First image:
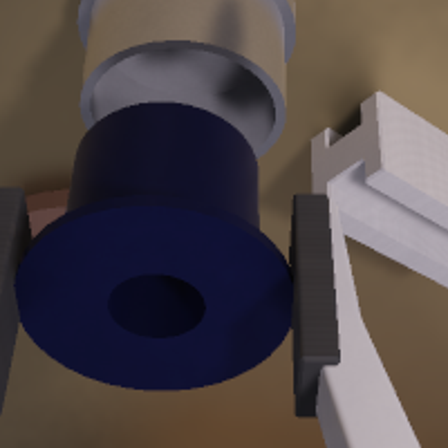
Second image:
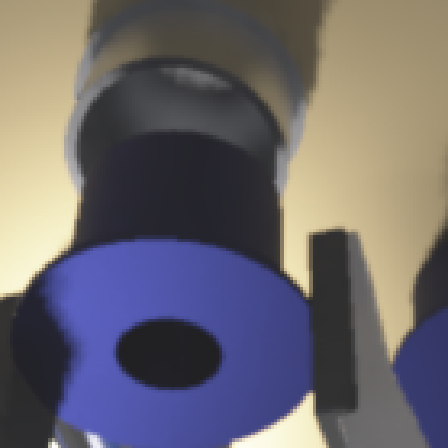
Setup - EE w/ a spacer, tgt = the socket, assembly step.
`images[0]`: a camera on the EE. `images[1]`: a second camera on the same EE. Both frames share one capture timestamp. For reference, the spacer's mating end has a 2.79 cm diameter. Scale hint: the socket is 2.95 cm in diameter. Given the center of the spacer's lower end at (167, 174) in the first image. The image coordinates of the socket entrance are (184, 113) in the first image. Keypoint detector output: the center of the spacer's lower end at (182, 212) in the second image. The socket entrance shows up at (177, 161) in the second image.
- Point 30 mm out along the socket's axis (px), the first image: (176, 269)
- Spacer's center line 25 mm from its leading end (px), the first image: (157, 296)
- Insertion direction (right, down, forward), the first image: [-0.05, -0.83, 0.56]
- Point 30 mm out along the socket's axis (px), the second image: (149, 272)
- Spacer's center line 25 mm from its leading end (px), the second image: (170, 343)
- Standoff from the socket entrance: 1.3 cm
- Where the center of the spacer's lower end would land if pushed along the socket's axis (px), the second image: (192, 166)
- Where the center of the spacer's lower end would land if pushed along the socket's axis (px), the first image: (171, 108)

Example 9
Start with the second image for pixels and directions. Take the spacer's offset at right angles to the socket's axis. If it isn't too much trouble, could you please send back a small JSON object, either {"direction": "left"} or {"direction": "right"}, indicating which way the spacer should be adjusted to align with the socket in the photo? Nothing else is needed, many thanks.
{"direction": "left"}

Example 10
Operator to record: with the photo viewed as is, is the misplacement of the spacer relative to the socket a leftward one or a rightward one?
Rightward

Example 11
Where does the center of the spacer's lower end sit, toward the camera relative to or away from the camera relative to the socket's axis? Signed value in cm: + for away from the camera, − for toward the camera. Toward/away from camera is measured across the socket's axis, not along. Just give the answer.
0.0

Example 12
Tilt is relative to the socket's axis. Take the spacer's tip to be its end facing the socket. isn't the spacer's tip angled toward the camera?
yes

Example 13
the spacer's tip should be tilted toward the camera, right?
no

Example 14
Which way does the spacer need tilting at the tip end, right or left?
Right

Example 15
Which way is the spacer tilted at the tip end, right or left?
Left

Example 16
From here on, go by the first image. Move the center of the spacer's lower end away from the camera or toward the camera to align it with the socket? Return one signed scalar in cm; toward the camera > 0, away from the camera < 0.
-0.1

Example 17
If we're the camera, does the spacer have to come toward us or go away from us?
away from us
